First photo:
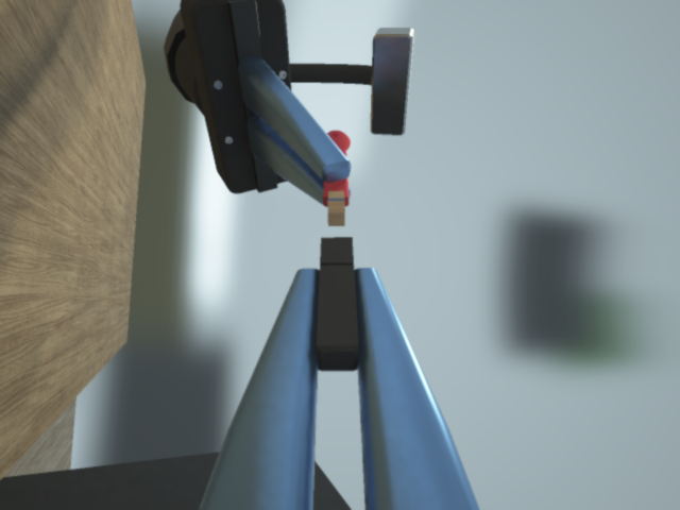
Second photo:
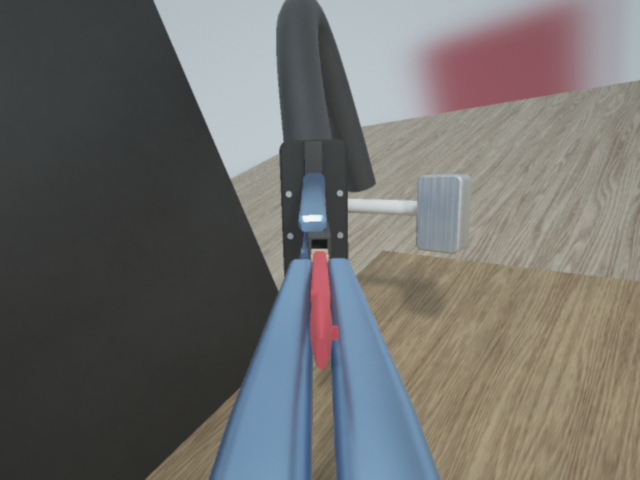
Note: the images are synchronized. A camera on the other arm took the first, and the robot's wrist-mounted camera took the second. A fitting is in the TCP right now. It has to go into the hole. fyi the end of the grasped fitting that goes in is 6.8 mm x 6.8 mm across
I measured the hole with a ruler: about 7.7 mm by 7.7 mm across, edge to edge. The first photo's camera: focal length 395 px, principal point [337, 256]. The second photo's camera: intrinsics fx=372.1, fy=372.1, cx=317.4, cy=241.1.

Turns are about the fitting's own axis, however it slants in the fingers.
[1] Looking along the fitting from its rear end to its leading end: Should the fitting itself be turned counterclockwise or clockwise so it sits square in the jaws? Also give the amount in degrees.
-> 0 degrees

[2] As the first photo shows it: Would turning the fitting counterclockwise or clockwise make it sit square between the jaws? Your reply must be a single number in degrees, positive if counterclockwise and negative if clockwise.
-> 0

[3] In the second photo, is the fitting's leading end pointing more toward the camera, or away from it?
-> away
